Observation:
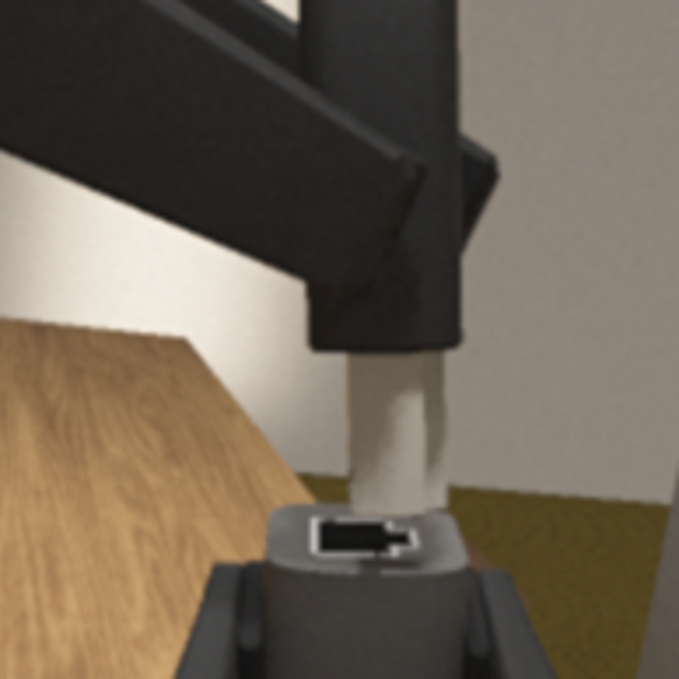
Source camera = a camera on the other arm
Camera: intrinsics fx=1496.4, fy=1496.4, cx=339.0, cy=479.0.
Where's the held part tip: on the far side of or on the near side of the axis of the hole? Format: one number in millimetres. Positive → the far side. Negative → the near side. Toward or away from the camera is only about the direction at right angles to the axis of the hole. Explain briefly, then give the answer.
Tip at (386, 507), hole at (352, 537)
Gap along the axis ≈ 4.9 mm
Pushed straight in, it lands at (384, 558)
Its miss has a component of 20.2 px to the near side
Scale that way ≈ 2.76 px/mm
Offset = 20.2 / 2.76 = 7.3 mm
Final answer: -7.3

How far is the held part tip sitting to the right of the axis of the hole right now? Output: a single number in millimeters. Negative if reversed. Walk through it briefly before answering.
Tip at (386, 507), hole at (352, 537)
Gap along the axis ≈ 4.9 mm
Pushed straight in, it lands at (384, 558)
Its miss has a component of 31.9 px right
Scale that way ≈ 10.29 px/mm
Offset = 31.9 / 10.29 = 3.1 mm
Final answer: 3.1

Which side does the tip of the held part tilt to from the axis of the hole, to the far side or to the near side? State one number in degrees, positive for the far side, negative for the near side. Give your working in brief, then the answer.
If it were straight, the held part would be seen about 76° from end-on
It's seen about 80° from end-on
Its rear end leans 80 - 76 = 4° to the far side, so its tip points to the near side
Final answer: -4

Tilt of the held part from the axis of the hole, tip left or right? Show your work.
Tip at (386, 507)
30 mm back along its center line: (379, 182)
If it were straight, that would be at (399, 182)
The difference has a component of 20.2 px left
At about 11.08 px/mm, that's 20.2 / 11.08 = 1.8 mm
Its rear end leans asin(1.8 / 30) = 3° that way, so its tip points right
Final answer: right

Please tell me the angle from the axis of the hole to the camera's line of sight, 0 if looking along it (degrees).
75°
